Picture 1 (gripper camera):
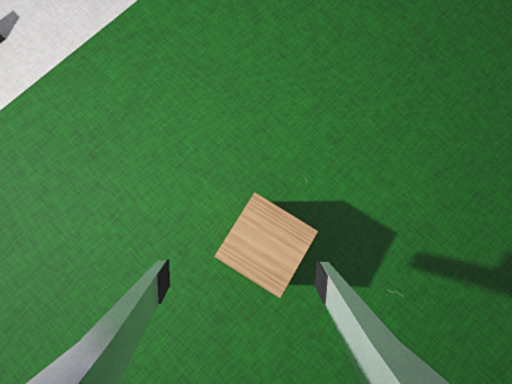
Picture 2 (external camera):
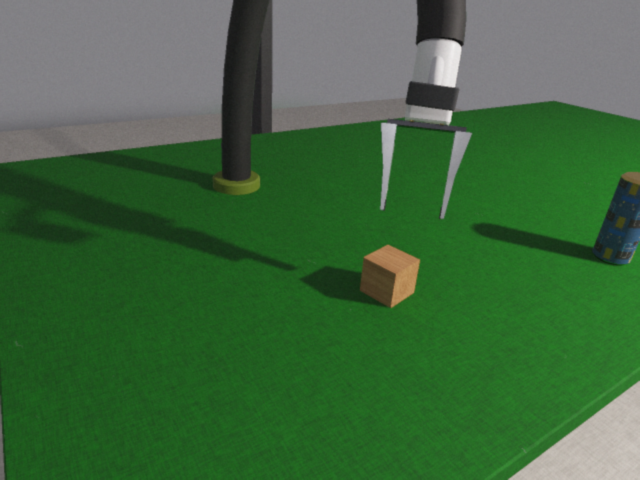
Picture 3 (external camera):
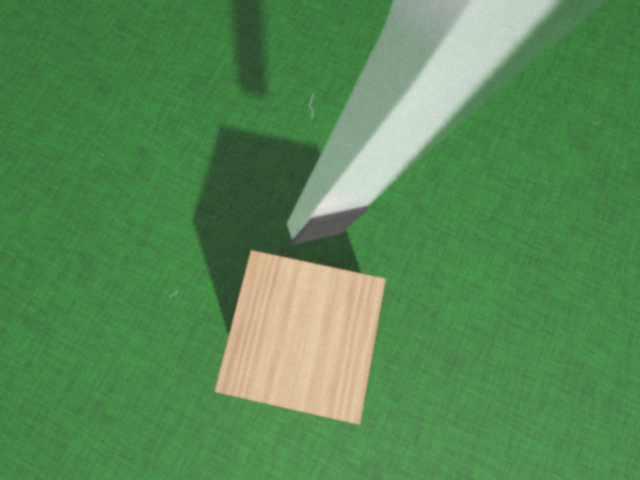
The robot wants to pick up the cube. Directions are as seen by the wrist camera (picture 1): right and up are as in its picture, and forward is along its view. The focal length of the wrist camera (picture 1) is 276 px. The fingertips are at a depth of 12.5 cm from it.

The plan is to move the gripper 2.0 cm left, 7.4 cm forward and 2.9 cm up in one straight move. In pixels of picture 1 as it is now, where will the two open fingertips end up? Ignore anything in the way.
(173, 201) and (266, 203)

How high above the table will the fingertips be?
4.0 cm

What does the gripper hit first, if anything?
The cube
